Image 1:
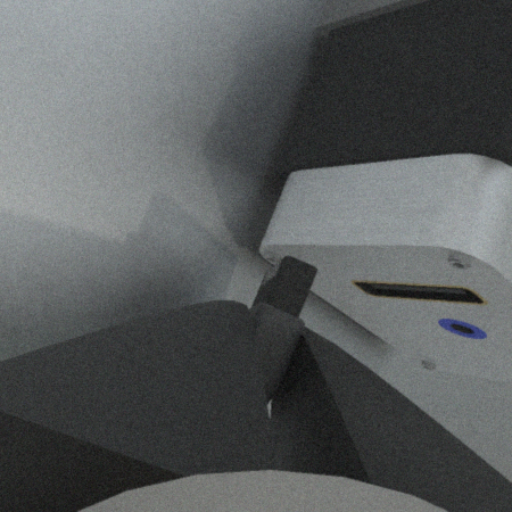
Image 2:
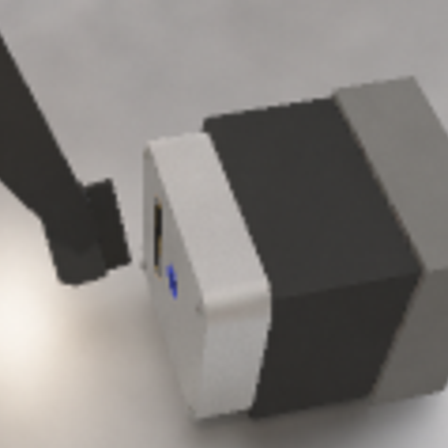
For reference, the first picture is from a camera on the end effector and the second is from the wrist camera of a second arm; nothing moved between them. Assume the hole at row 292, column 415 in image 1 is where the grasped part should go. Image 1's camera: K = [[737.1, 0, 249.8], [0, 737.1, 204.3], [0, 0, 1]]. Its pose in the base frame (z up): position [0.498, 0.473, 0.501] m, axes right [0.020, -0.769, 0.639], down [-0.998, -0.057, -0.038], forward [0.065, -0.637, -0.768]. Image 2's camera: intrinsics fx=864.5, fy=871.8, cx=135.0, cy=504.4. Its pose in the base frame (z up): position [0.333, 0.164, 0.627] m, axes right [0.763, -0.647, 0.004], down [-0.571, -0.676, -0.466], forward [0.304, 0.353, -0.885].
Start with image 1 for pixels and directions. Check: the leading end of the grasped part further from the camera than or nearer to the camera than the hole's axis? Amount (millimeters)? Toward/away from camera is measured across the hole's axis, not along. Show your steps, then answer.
Image 1: leading end at [289, 270], hole at [415, 292]
Image 2: leading end at [121, 221], hole at [157, 238]
Let g be the gap along the axis, d the offset away from image 1's camera, and s the offset to the right in image 1
s ≈ -28.0 mm
In image 1 it looks 4.2 mm out along the axis: 0.95 g + 0.31 d + 0.03 s = 4.2
In image 2 it looks -8.6 mm across the axis (down is positive): 1.0 d + 0.02 s = -8.6
Solving: g = 7.9 mm, d = -8.0 mm
=> Nearer, 8.0 mm

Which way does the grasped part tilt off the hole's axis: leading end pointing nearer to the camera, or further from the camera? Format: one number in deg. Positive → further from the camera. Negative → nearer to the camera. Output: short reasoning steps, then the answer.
Leading end at [289, 270]
10 mm back along its center line: [272, 312]
If it were straight, that would be at [274, 311]
The difference has a component of 1.2 px further from the camera
At about 1.12 px/mm, that's 1.2 / 1.12 = 1.1 mm
Its back end leans asin(1.1 / 10) = 6° that way, so its leading end points nearer to the camera
=> -6

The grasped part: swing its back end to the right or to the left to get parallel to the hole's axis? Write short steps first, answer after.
Leading end at [289, 270]
10 mm back along its center line: [272, 312]
If it were straight, that would be at [274, 311]
The difference has a component of 1.5 px to the left
At about 4.56 px/mm, that's 1.5 / 4.56 = 0.3 mm
Its back end leans asin(0.3 / 10) = 2° that way, so its leading end points to the right
=> Right

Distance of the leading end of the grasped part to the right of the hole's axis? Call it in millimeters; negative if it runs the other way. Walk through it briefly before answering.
Leading end at [289, 270], hole at [415, 292]
Gap along the axis ≈ 7.9 mm
Pushed straight in, it lands at [301, 239]
Its miss has a component of 124.1 px to the left
Scale that way ≈ 4.43 px/mm
Offset = 124.1 / 4.43 = 28.0 mm
=> -28.0

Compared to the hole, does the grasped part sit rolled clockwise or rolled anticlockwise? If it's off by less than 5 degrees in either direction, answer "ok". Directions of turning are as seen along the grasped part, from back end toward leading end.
Anticlockwise

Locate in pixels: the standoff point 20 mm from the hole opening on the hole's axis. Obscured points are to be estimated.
[389, 373]

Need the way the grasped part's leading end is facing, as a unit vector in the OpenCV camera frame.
[0.39, -0.89, 0.24]

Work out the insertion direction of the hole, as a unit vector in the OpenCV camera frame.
[0.36, -0.87, 0.34]

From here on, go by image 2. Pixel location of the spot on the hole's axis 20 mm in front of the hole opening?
[104, 248]

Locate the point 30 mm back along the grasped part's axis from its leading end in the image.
[47, 243]

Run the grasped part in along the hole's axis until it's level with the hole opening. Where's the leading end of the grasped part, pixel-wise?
[140, 218]
